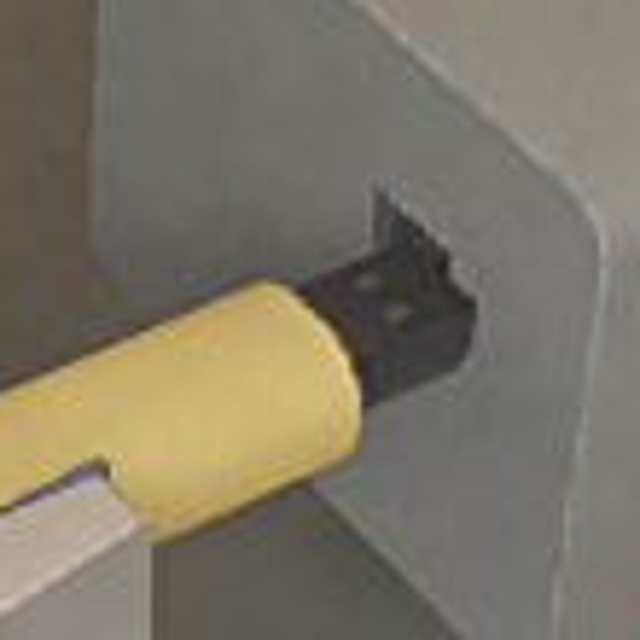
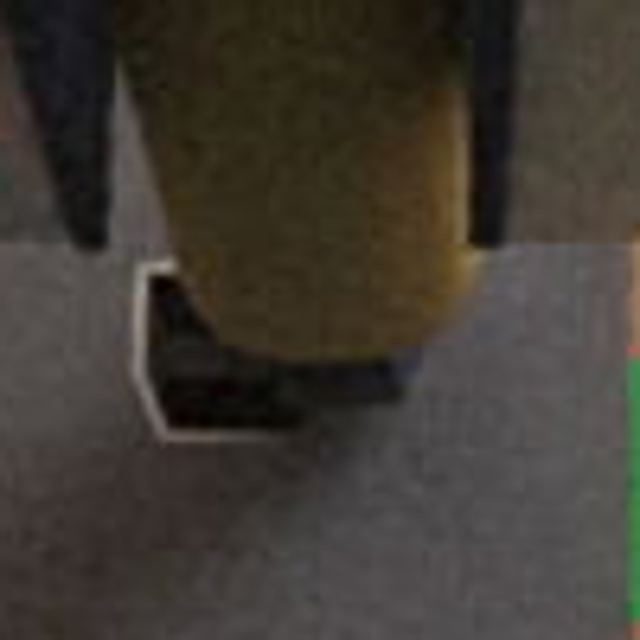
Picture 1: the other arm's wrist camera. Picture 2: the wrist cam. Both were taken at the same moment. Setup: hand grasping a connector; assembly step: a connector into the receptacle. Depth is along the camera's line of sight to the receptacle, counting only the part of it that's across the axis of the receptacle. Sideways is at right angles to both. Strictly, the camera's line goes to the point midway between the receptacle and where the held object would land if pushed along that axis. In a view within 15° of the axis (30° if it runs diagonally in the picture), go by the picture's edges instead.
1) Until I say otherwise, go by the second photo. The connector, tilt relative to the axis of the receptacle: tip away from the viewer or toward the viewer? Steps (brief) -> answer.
If it were straight, the connector would be seen about 18° from end-on
It's seen about 20° from end-on
Its rear end leans 20 - 18 = 2° away from the viewer, so its tip points toward the viewer
Answer: toward

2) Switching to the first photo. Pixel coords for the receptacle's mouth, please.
[409, 260]

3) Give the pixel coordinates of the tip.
[440, 307]

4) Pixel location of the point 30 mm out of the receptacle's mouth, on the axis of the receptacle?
[72, 423]

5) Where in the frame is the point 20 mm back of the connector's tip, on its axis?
[214, 408]

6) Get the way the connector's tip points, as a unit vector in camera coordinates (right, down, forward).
[0.84, -0.26, 0.47]

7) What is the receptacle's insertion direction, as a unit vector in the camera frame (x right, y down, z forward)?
[0.84, -0.30, 0.46]

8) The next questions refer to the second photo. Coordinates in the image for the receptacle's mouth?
[233, 352]

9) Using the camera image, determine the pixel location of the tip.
[343, 334]

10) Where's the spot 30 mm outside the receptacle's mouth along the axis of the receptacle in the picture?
[180, 124]

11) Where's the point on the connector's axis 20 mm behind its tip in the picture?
[317, 174]

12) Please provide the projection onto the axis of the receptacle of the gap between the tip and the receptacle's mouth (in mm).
1.5

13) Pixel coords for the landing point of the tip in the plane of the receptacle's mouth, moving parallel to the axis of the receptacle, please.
[345, 344]

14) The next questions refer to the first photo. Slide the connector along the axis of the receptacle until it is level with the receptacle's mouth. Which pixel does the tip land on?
[456, 299]

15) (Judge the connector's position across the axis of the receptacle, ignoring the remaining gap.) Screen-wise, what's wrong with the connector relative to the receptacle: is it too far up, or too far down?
It's too far down on the screen.
